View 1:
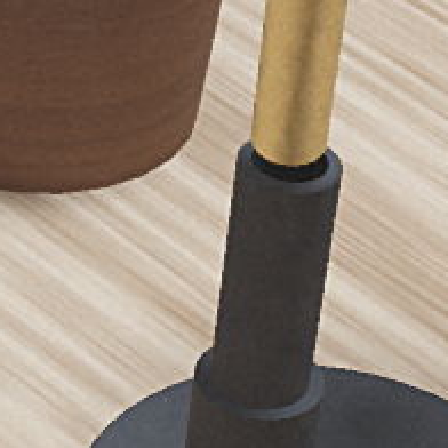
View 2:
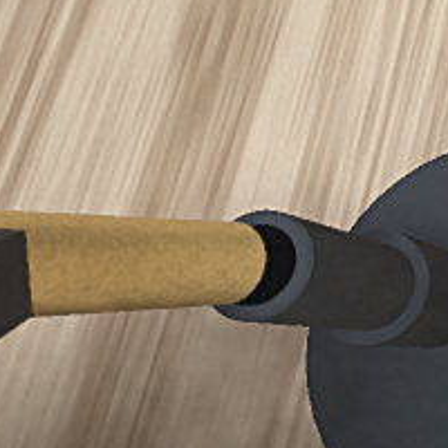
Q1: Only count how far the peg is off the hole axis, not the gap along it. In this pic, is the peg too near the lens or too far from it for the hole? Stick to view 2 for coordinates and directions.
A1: Too far

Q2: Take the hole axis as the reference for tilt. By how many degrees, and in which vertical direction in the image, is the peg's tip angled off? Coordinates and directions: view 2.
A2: 7° up

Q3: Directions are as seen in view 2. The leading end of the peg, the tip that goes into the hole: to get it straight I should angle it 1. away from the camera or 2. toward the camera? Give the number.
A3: 1
